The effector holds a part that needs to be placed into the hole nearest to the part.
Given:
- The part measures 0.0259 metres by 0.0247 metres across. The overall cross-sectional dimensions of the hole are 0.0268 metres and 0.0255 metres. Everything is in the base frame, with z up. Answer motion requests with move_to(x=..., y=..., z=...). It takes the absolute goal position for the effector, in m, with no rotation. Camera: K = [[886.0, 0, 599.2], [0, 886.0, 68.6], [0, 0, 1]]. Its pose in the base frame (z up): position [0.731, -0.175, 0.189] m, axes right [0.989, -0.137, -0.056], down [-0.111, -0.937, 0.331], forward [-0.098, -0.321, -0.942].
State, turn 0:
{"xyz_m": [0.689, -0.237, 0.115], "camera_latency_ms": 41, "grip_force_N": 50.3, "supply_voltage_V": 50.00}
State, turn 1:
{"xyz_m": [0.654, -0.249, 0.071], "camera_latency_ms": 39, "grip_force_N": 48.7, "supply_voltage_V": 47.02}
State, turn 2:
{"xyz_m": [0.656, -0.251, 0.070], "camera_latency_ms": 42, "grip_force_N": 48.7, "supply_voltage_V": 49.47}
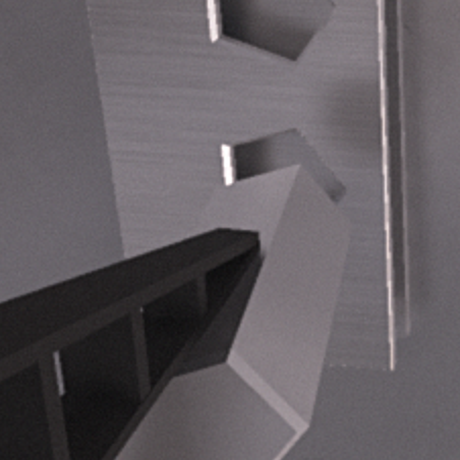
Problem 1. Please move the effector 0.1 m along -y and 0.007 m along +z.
move_to(x=0.656, y=-0.351, z=0.077)
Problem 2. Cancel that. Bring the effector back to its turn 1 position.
move_to(x=0.654, y=-0.249, z=0.071)
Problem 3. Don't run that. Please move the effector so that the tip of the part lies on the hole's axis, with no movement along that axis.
move_to(x=0.645, y=-0.255, z=0.070)
